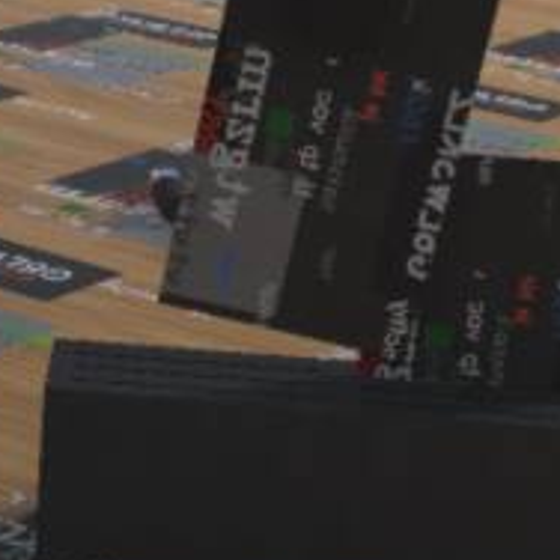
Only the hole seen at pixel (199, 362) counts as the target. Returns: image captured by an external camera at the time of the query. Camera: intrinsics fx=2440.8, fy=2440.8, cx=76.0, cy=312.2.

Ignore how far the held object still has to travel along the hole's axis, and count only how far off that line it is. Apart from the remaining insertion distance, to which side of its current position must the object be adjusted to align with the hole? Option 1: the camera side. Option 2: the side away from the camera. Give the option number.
2
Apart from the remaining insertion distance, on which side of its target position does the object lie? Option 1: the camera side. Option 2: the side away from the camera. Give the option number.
1
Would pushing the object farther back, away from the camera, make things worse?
No
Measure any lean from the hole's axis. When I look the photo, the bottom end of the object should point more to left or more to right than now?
right
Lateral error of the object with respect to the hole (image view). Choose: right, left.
Right
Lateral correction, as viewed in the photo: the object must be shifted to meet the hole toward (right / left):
Left
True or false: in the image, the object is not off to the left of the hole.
True
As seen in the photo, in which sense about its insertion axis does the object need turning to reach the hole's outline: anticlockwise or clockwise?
anticlockwise
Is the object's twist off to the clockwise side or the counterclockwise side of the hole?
clockwise
